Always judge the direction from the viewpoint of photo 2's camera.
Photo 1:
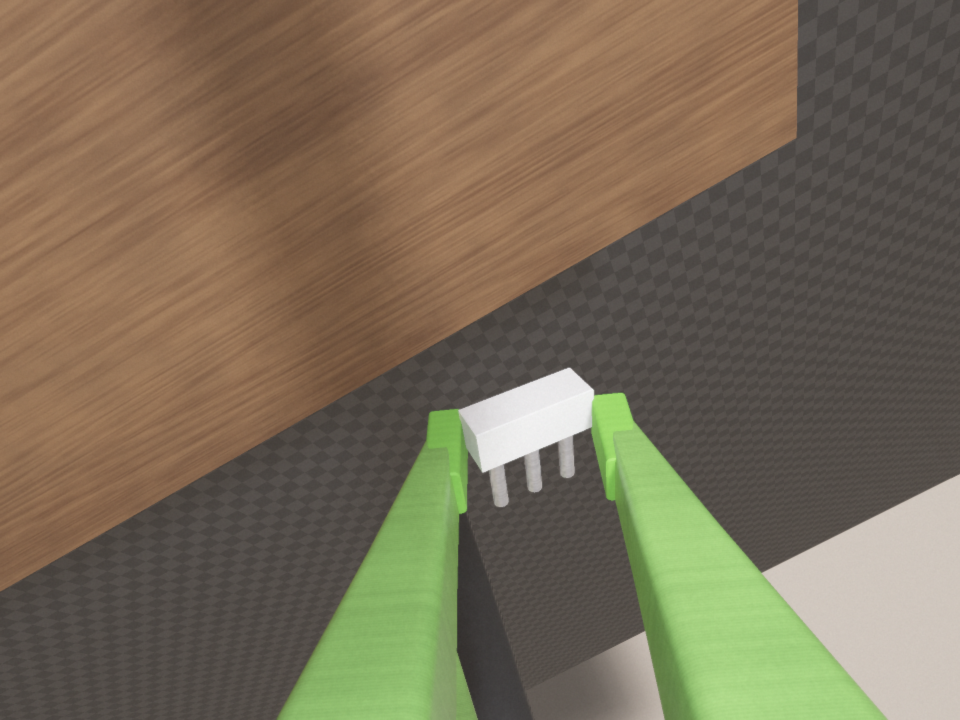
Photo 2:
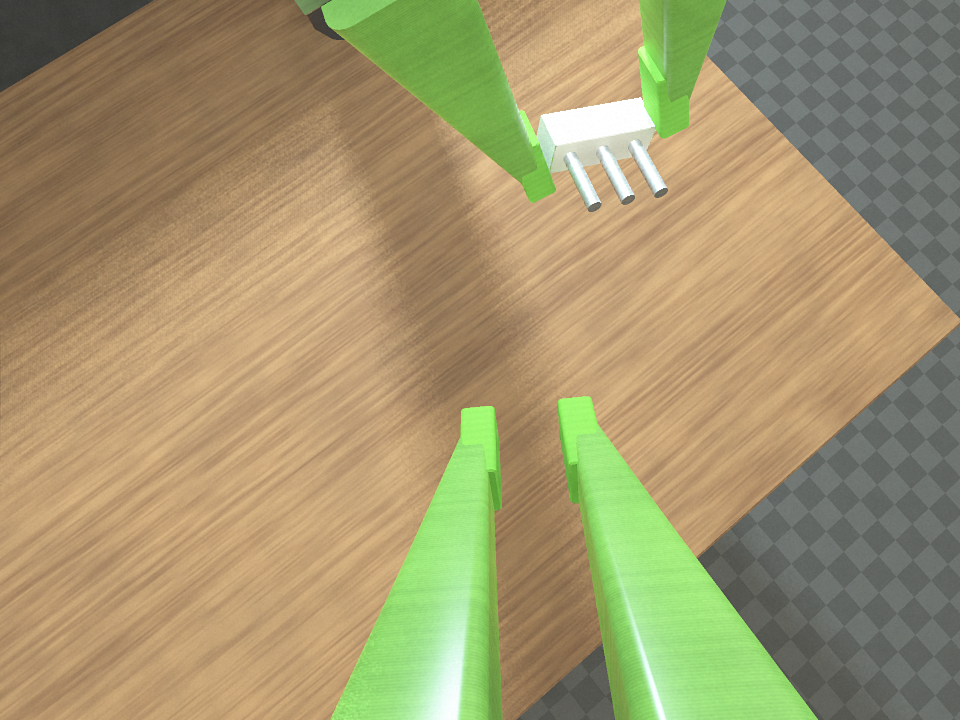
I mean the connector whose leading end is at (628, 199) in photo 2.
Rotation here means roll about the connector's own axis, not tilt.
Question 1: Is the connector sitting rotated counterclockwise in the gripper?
No
